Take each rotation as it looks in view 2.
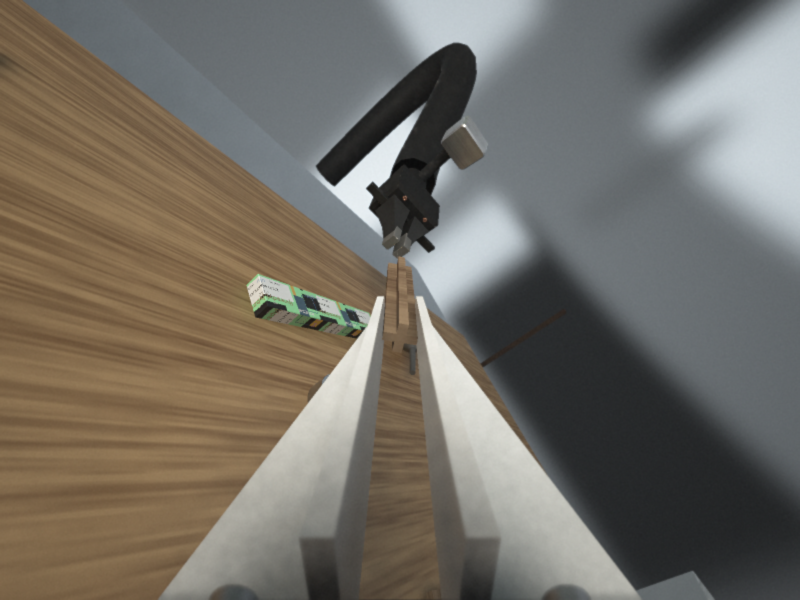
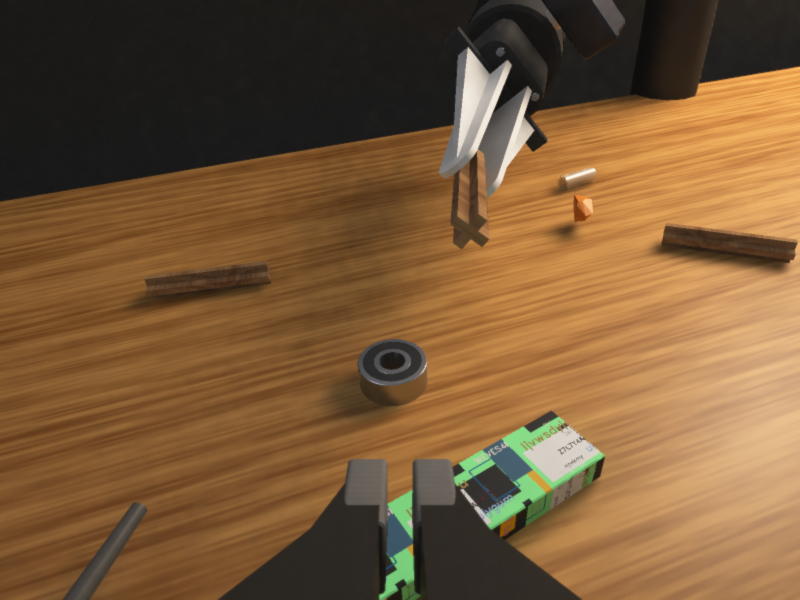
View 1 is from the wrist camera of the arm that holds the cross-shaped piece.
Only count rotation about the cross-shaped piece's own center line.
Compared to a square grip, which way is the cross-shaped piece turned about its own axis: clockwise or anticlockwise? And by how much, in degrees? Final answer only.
12° anticlockwise

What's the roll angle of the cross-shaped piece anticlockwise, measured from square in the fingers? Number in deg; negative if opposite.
12
